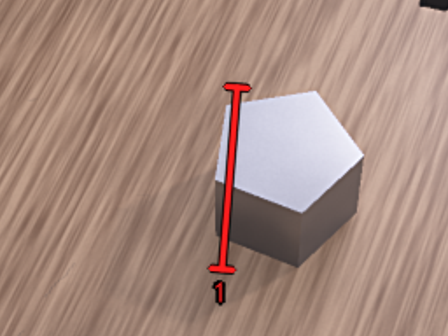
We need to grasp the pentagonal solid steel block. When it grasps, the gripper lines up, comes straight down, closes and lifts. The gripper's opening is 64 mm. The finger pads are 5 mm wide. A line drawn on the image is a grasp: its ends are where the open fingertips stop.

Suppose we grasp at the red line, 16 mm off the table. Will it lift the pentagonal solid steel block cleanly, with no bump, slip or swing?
Yes
